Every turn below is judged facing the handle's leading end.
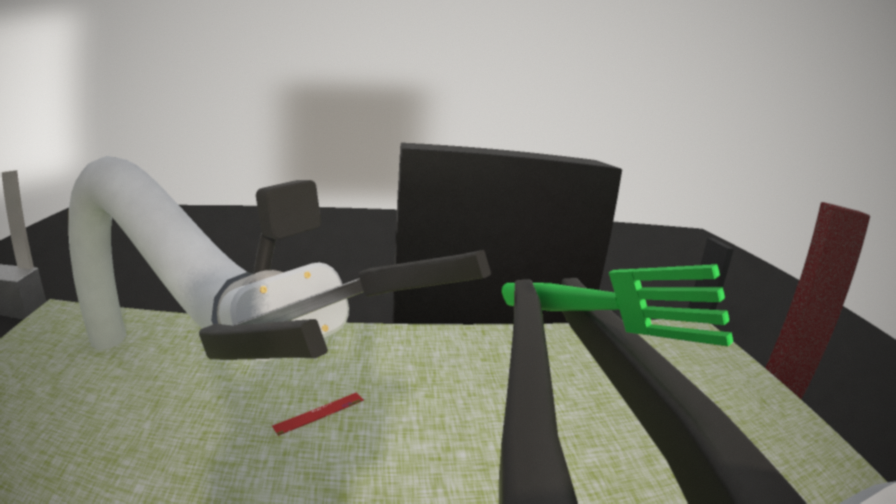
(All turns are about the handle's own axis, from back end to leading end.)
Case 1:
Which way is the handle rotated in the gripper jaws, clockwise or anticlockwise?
clockwise
